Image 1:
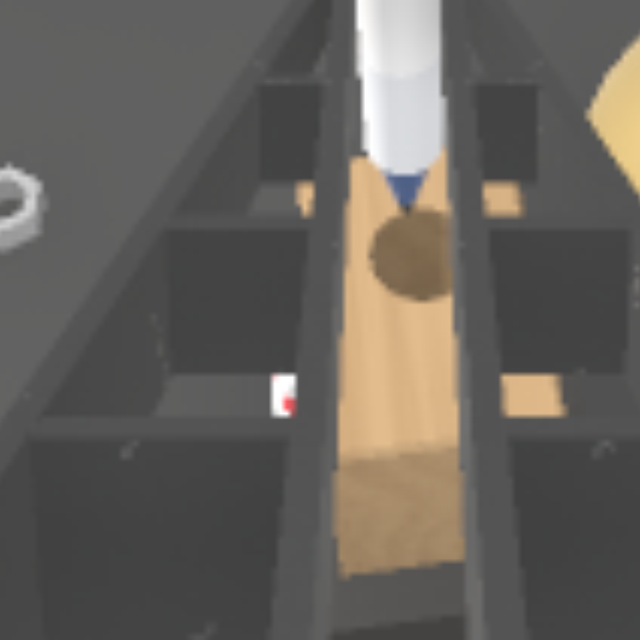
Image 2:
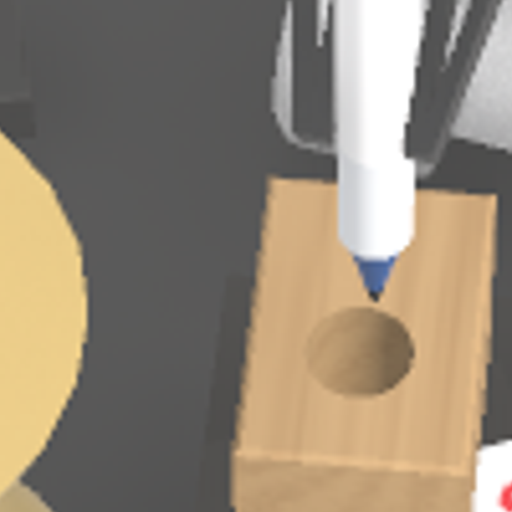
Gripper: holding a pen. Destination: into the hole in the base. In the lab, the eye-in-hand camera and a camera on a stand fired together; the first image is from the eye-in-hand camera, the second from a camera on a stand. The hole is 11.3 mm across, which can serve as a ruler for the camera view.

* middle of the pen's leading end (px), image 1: (407, 212)
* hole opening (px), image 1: (422, 253)
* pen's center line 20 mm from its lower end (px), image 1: (402, 98)
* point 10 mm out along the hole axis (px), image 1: (420, 202)
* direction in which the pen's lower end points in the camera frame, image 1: [0.03, 0.68, 0.73]
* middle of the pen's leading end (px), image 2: (374, 299)
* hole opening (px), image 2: (359, 352)
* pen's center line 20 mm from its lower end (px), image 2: (375, 186)
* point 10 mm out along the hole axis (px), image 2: (359, 298)
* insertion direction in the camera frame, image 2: [0.02, 0.57, 0.82]
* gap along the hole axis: 9.3 mm
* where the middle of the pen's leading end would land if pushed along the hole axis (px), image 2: (374, 349)
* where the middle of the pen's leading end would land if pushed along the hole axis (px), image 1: (409, 259)
